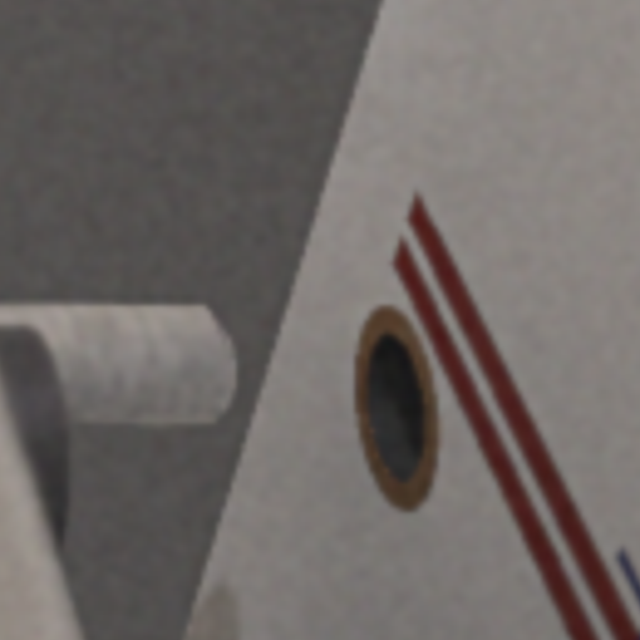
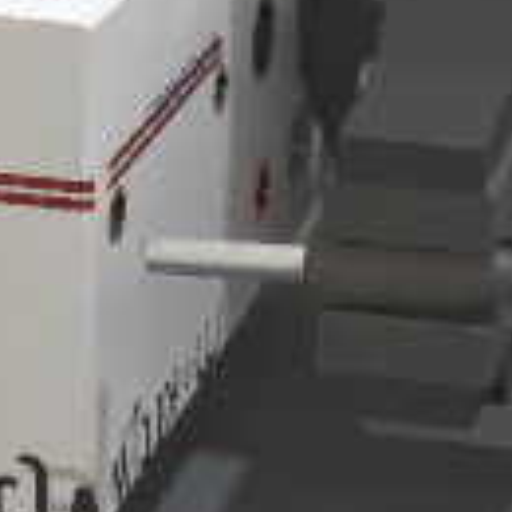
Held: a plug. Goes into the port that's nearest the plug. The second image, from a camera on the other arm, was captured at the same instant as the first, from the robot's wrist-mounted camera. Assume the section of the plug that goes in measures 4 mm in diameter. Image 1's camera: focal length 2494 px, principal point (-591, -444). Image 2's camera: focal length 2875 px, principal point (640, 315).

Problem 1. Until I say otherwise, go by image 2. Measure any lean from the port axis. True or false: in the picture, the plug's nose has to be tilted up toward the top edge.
True

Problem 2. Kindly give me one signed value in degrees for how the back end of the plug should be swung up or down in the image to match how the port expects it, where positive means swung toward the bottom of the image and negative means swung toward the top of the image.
+2.4°

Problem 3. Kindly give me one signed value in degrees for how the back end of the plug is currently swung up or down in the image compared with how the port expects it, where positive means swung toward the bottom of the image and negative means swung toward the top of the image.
-2.4°

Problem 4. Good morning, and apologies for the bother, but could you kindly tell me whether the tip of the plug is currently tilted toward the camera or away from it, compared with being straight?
Toward

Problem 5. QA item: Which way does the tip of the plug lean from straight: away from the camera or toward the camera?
The tip leans 1.8° toward the camera.

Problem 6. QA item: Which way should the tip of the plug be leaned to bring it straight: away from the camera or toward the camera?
The tip should be leaned 1.8° away from the camera.

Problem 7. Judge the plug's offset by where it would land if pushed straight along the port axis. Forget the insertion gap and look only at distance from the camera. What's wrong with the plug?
Too close to the camera.

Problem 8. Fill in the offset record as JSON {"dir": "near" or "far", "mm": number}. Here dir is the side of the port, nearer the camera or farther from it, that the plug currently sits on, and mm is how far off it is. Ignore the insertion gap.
{"dir": "near", "mm": 2.7}

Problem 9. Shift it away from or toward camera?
Away

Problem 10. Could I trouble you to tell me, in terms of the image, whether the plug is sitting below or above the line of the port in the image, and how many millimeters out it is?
Below, 4.0 mm
